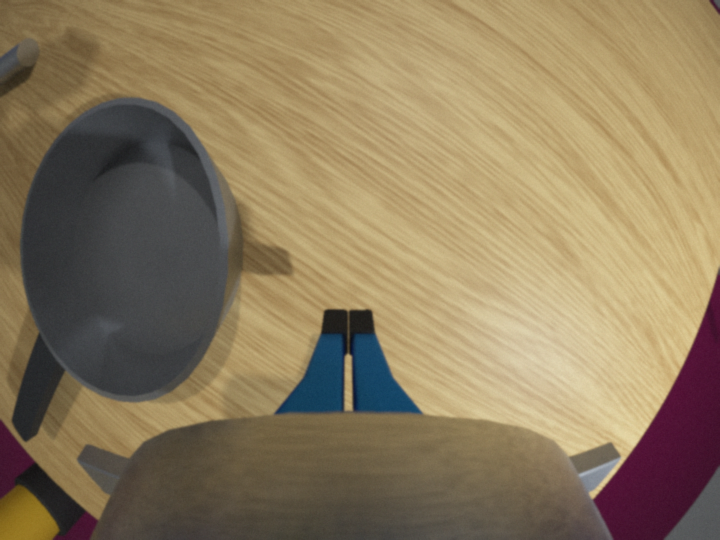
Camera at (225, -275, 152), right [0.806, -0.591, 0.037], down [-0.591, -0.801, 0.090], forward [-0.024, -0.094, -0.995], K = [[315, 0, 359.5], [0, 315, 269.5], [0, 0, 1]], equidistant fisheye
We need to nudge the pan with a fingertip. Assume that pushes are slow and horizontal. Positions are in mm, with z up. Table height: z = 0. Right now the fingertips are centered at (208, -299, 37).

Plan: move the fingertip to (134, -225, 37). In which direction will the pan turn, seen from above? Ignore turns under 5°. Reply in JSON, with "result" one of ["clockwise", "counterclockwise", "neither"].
{"result": "neither"}

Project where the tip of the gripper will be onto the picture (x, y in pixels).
(117, 276)
